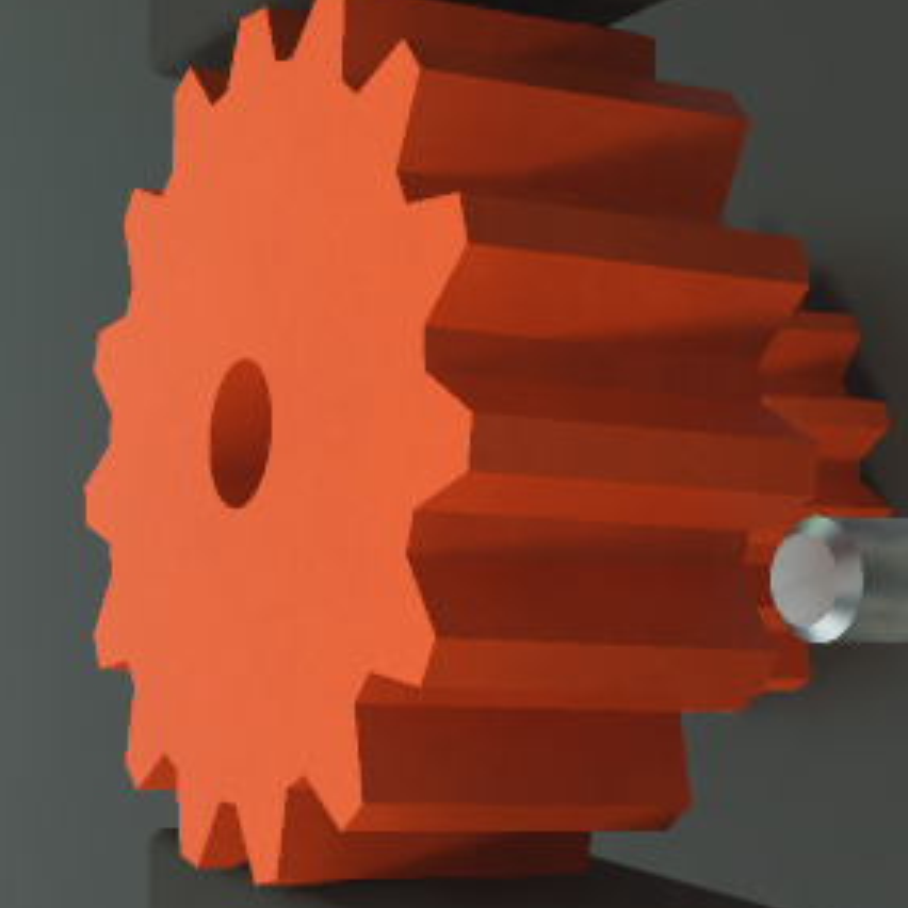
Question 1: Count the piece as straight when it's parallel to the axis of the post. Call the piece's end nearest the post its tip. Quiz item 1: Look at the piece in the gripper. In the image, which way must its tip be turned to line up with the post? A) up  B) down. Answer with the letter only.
A
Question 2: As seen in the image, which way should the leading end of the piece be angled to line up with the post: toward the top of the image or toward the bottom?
top
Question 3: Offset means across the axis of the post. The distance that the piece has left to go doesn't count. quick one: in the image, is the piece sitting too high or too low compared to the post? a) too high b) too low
a
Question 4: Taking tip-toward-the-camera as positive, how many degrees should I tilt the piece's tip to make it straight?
-2.4 degrees
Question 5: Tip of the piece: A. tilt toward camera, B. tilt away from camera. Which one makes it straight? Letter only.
B
